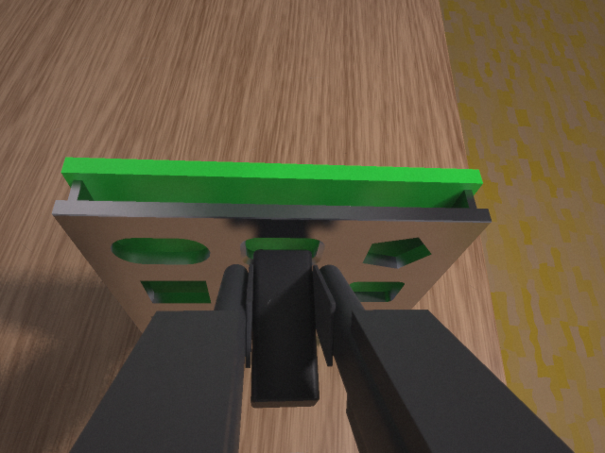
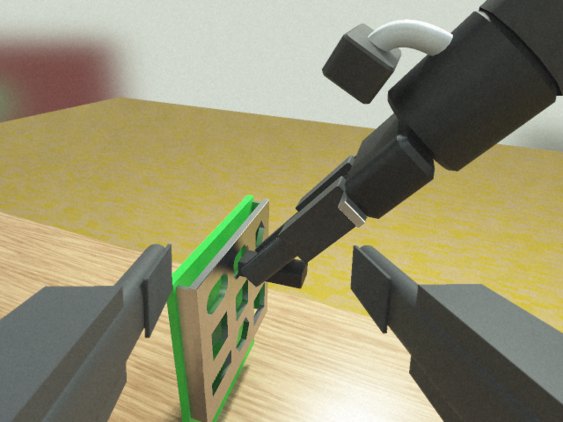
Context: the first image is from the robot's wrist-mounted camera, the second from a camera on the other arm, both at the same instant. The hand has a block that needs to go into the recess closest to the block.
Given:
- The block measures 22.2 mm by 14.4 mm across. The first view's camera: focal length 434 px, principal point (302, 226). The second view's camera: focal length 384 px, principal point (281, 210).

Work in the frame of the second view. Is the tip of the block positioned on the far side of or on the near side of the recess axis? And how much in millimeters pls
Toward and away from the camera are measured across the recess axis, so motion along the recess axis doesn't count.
Far side, 0.8 mm

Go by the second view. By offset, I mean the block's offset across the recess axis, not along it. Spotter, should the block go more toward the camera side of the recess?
Yes

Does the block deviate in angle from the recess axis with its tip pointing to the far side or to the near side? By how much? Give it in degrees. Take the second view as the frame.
0°
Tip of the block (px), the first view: (282, 257)
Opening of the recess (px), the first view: (282, 253)
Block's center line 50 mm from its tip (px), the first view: (284, 391)
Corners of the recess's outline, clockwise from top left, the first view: (245, 240), (321, 240), (315, 264), (245, 264)
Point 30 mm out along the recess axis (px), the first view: (283, 328)
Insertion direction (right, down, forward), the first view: [-0.04, -0.86, 0.50]
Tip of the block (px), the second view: (242, 262)
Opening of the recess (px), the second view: (241, 261)
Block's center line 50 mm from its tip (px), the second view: (299, 274)
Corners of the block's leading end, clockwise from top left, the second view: (247, 249), (247, 262), (238, 275), (237, 262)
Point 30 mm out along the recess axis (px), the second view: (275, 267)
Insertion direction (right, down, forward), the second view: [-0.96, -0.16, 0.25]
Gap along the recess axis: 1.2 mm
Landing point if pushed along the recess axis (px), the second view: (241, 262)
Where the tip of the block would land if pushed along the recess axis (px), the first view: (282, 254)
